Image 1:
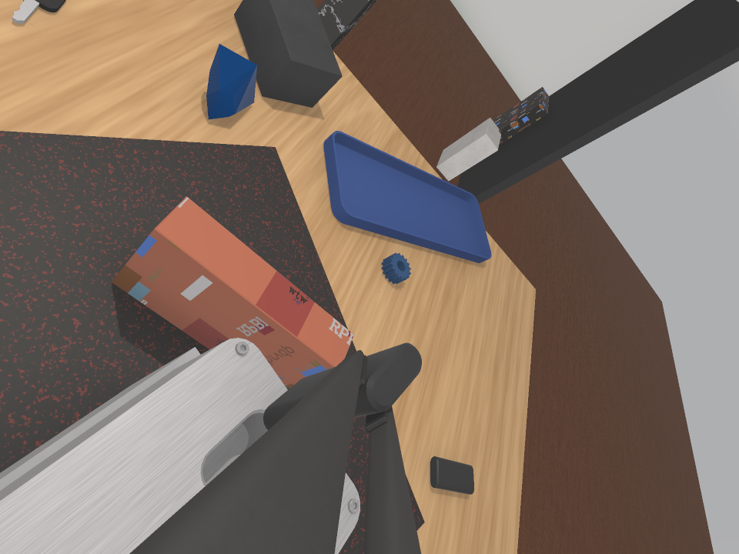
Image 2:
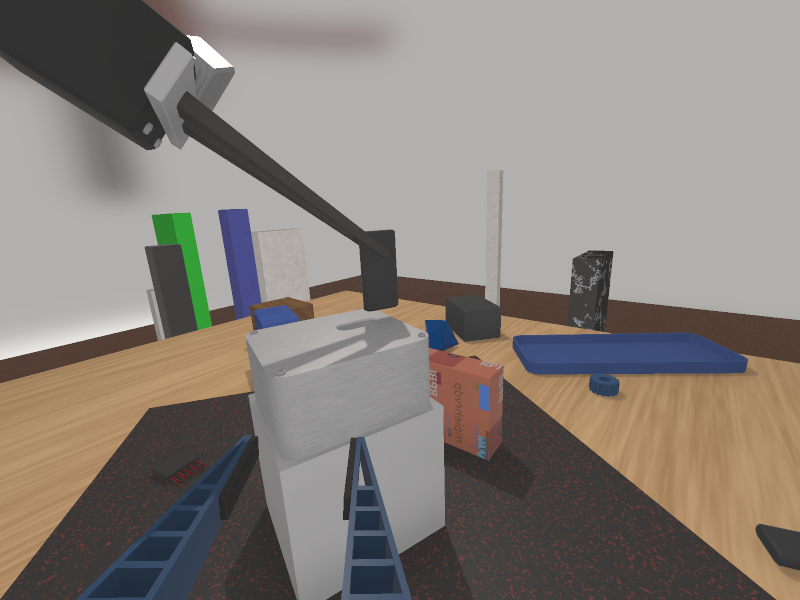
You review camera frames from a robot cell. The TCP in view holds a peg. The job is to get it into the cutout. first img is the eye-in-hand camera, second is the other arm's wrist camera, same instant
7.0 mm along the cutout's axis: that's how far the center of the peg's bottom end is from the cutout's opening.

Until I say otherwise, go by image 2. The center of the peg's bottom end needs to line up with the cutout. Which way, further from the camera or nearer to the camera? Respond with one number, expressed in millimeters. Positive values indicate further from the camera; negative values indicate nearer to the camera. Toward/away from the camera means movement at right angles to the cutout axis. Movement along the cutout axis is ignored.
-9.4
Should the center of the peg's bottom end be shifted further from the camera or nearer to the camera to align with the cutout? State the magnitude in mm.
Nearer, 9.4 mm
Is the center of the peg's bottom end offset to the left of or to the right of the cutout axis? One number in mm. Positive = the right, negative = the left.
15.9
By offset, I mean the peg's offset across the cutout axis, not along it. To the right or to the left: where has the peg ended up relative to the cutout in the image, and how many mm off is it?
To the right, 15.9 mm
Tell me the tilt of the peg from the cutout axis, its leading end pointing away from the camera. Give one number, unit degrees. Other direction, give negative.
0
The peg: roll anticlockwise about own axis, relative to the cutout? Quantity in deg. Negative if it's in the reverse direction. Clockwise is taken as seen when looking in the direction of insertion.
-4
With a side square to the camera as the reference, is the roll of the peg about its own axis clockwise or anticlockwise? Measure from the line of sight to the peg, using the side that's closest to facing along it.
Anticlockwise
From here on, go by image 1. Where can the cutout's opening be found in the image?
(243, 449)
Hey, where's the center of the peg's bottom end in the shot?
(290, 404)
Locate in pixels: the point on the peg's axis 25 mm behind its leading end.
(336, 391)
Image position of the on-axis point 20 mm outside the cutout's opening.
(277, 443)
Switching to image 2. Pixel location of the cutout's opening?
(358, 323)
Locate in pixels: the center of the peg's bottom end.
(381, 308)
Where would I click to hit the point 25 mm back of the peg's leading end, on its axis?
(379, 271)
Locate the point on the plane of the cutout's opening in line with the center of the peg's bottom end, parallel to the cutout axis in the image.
(382, 317)
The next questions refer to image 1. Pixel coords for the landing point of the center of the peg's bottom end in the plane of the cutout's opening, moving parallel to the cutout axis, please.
(279, 407)
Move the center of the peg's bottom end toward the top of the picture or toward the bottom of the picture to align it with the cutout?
Down
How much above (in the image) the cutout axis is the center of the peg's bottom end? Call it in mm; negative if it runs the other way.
10.5
